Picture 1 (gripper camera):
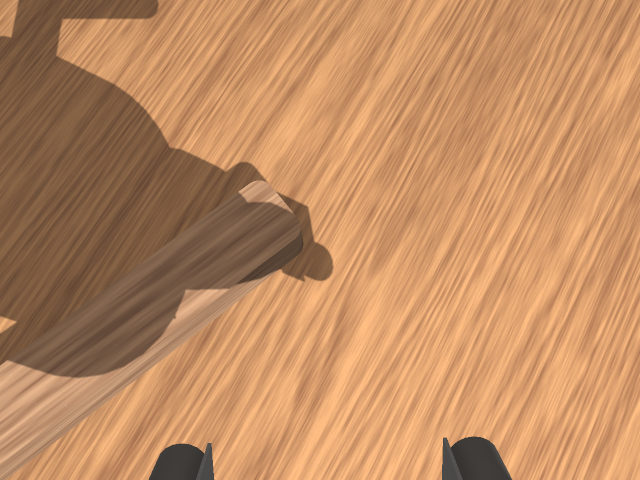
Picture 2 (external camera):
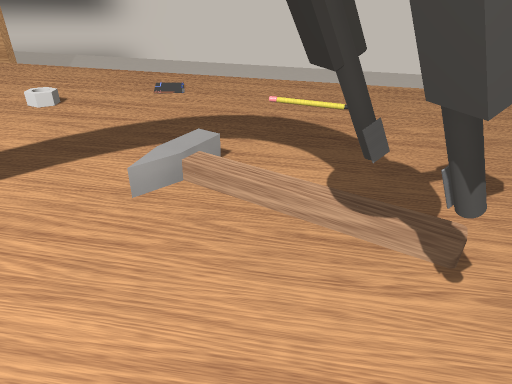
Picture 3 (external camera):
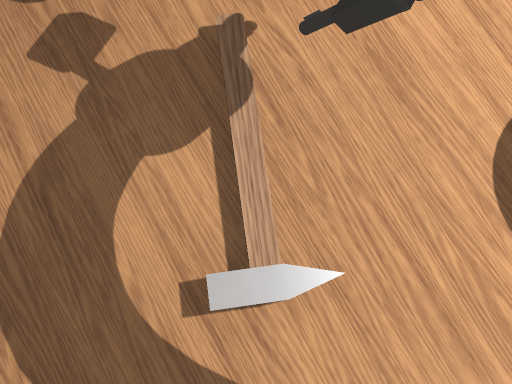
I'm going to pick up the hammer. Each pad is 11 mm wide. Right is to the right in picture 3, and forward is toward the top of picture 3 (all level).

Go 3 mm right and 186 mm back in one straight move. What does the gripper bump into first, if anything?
Nothing
